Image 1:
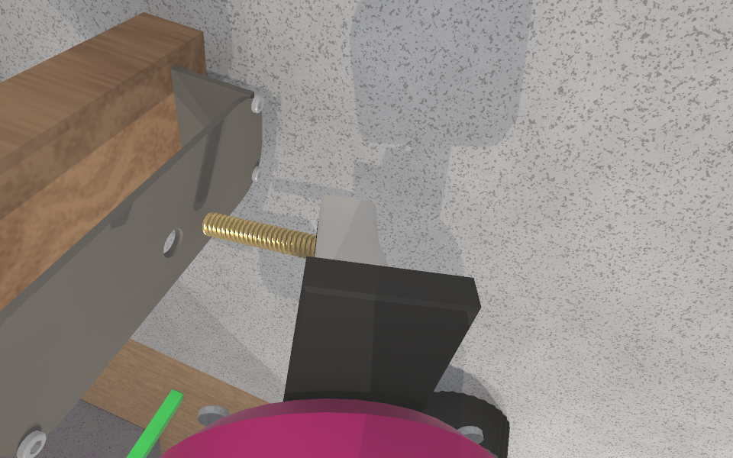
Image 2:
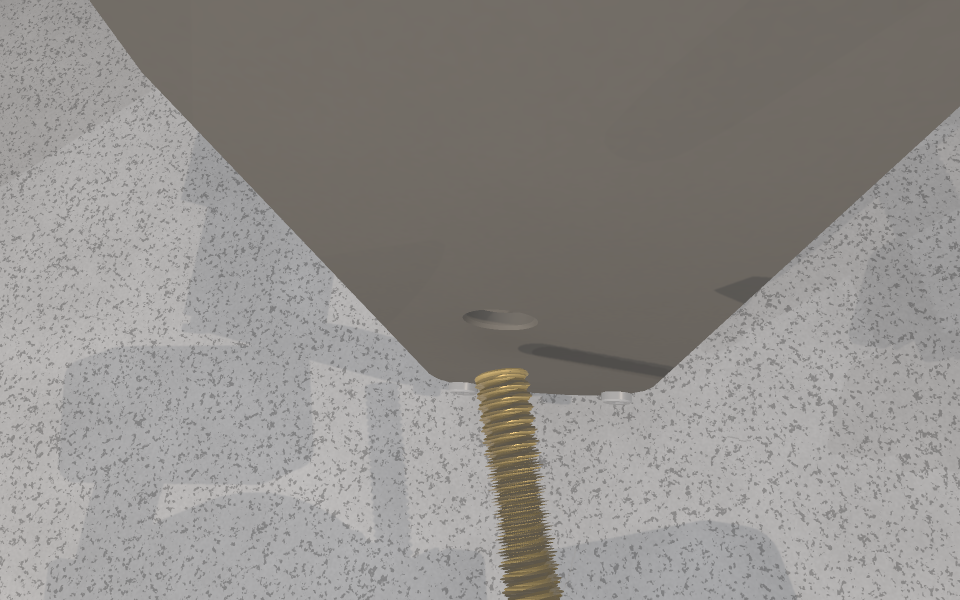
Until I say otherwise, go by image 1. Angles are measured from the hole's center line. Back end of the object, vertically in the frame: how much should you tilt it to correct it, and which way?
6°, down

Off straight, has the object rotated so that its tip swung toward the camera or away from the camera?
Away from the camera

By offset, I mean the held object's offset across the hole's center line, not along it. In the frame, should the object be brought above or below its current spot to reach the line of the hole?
Below

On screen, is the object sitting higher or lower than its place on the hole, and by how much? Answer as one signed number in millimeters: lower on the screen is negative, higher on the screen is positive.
+9 mm

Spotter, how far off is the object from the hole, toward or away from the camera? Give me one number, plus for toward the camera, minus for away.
-7 mm

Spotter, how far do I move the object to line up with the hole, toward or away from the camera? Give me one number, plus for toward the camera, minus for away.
+7 mm

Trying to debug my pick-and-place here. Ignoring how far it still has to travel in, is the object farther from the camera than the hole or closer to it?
Farther
